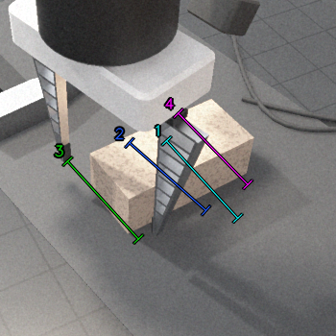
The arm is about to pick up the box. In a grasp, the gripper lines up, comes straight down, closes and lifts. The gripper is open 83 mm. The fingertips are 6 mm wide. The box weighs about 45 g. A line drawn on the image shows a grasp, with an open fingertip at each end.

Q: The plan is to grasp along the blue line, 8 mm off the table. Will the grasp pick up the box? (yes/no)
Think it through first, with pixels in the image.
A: Open fingertips: (129, 142) and (205, 210)
Way in: clear.
The fingers overlap it by 28 mm from their tips.
Width at the pads: 48 mm
Once gripped, the pads press on it about 5° from head-on.
Weight: about 45 g
Center of mass: (171, 163), 4 mm horizontally from the middle of where it's gripped
The pads can hold that.
Answer: yes
